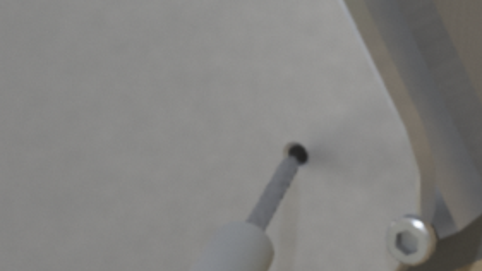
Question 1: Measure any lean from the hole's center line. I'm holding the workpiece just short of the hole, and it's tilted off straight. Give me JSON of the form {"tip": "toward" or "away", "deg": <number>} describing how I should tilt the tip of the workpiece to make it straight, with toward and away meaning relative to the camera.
{"tip": "toward", "deg": 13}

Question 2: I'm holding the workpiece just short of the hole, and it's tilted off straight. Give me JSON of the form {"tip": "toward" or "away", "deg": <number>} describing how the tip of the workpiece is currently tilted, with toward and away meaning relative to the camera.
{"tip": "away", "deg": 13}

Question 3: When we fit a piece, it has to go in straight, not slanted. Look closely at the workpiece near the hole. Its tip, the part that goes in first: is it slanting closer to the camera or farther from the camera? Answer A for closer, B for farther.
B

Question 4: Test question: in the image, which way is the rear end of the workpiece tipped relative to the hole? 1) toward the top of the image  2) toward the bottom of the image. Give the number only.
2

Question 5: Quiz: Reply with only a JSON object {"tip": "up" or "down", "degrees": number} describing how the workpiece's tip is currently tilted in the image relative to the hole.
{"tip": "up", "degrees": 14}
